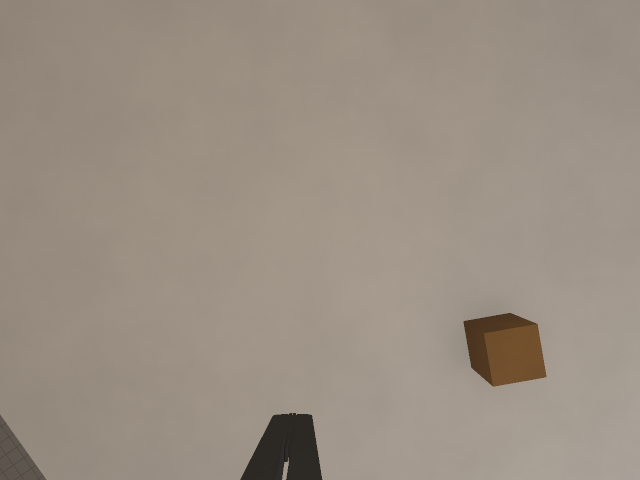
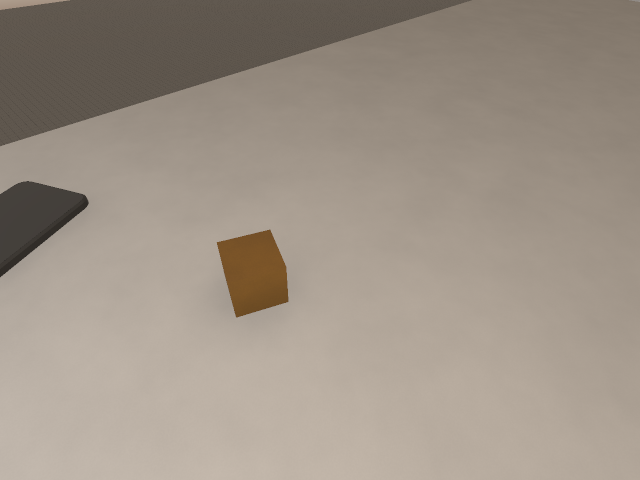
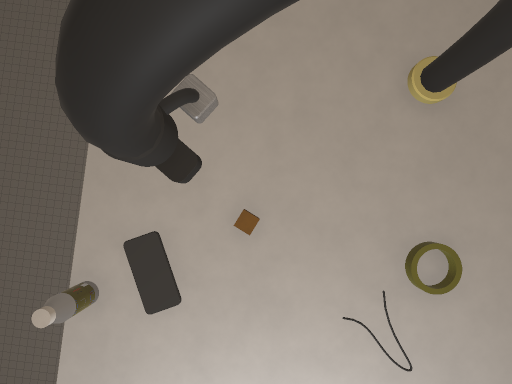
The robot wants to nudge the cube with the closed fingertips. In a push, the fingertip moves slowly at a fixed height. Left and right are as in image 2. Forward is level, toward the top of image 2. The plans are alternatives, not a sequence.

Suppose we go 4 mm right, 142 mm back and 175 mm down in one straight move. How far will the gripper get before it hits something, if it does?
About 182 mm

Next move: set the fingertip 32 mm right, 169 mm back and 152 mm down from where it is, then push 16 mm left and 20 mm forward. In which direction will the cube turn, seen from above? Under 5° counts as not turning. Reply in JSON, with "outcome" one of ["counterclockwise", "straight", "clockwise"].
{"outcome": "straight"}

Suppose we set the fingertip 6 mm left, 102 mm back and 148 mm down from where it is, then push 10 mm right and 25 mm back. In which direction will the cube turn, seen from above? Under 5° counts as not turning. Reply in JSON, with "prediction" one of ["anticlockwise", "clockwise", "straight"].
{"prediction": "straight"}

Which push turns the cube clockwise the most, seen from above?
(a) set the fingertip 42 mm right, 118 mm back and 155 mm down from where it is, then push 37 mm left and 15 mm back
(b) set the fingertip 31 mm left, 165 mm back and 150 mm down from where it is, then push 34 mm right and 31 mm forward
(b)

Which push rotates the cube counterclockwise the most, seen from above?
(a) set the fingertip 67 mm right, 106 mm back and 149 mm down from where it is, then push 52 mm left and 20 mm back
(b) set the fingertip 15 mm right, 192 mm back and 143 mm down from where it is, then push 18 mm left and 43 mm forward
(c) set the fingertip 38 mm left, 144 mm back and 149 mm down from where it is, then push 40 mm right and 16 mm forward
(a)
